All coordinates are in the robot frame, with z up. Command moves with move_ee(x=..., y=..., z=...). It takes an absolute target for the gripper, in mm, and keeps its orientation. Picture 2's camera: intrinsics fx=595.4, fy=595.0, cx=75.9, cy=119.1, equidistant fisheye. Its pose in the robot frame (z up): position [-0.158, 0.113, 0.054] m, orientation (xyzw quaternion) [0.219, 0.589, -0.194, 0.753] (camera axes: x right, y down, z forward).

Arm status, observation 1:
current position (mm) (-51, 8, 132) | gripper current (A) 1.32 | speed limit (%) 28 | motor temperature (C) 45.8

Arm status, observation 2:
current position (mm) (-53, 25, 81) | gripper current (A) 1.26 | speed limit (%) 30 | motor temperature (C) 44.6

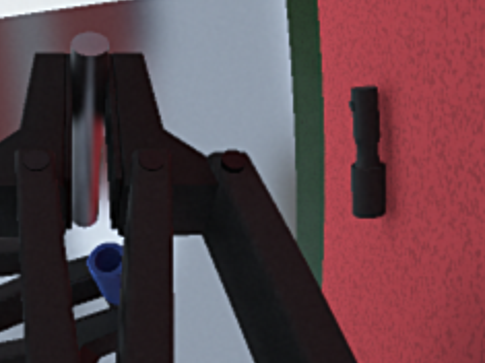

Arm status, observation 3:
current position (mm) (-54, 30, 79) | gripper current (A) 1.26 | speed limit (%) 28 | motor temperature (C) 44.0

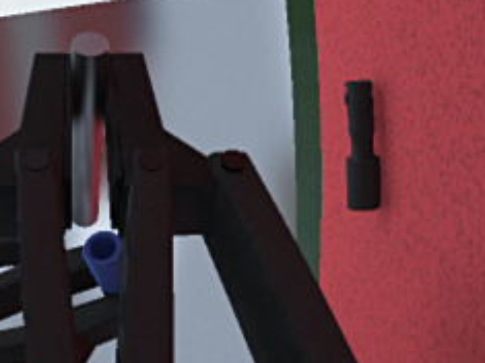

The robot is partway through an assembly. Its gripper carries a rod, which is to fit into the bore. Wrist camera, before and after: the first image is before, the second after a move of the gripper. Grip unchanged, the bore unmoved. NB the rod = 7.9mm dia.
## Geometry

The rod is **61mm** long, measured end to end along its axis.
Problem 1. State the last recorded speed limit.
28%
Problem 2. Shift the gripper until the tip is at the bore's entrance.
move_ee(x=-36, y=33, z=77)
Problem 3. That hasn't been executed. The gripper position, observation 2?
(-53, 25, 81)
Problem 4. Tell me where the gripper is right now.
(-54, 30, 79)
